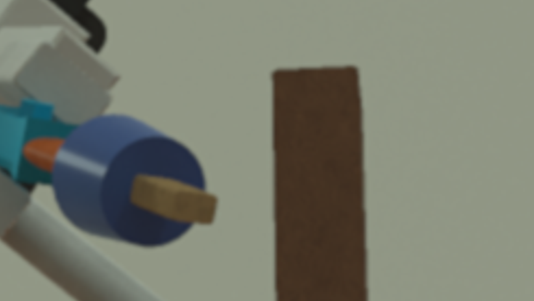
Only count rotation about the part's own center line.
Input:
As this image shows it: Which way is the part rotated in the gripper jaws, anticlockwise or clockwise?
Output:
Anticlockwise
